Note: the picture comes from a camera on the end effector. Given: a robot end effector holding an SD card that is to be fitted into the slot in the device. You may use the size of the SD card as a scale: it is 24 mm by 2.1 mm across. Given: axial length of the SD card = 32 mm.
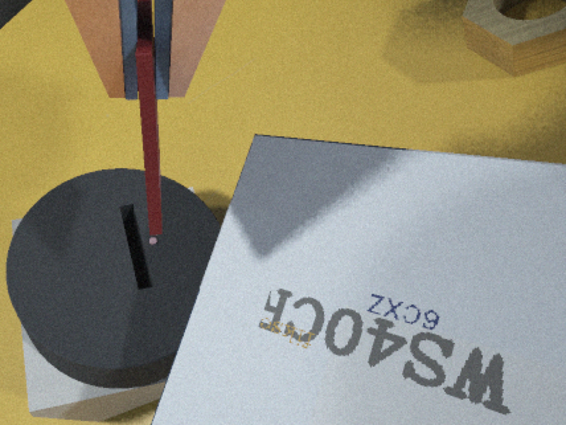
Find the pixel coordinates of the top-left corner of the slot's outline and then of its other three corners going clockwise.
(119, 206), (133, 203), (153, 286), (138, 289)
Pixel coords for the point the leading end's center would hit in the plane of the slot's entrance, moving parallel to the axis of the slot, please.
(153, 290)
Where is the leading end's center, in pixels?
(155, 190)
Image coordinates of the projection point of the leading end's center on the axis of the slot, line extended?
(130, 135)
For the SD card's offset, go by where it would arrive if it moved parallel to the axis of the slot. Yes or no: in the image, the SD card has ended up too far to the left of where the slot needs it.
No
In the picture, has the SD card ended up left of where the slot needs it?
No
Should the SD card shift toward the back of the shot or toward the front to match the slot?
Toward the back
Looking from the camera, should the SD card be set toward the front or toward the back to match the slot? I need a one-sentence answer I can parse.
It should be set toward the back.
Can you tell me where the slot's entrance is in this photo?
(135, 244)
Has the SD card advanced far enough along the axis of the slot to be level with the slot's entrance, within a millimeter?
No
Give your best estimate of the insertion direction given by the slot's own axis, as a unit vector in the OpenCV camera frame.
[0.01, 0.55, 0.84]
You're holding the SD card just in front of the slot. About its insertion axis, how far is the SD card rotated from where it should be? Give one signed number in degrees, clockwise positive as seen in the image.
+12°
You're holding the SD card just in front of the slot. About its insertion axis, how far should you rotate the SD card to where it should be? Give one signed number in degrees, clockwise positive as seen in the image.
-12°
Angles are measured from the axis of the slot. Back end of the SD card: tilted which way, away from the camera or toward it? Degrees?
Away from the camera, 16°
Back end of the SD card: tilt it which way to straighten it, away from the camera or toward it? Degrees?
Toward the camera, 16°
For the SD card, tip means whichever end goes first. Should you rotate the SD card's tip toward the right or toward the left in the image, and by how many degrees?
Toward the left, 3°
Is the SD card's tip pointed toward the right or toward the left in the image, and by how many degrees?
Toward the right, 3°
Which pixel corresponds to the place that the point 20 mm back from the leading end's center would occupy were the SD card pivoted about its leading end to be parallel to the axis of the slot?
(156, 114)
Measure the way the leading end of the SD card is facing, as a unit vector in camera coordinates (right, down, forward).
[0.06, 0.75, 0.65]
